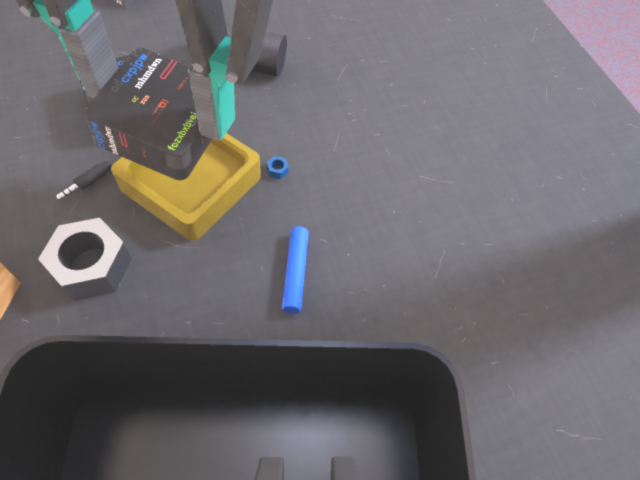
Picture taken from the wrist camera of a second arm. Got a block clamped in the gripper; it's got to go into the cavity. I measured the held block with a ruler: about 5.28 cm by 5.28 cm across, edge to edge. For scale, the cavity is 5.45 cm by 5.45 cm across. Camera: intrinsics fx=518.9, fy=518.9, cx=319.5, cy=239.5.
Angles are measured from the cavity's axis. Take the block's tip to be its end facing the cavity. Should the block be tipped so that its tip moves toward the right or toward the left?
Its tip should move toward the right.

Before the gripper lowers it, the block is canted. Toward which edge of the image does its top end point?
Right

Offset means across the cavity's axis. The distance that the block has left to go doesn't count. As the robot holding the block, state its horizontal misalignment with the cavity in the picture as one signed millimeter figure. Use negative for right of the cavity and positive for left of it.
+8.0 mm

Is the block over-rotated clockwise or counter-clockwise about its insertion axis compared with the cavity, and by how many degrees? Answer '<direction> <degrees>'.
counter-clockwise 16

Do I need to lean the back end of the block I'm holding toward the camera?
No.

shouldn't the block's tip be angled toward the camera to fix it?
yes

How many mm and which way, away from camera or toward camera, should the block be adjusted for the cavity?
8.9 mm away from the camera.

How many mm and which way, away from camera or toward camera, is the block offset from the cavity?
8.9 mm toward the camera.

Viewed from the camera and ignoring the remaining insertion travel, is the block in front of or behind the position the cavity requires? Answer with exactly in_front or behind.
in_front
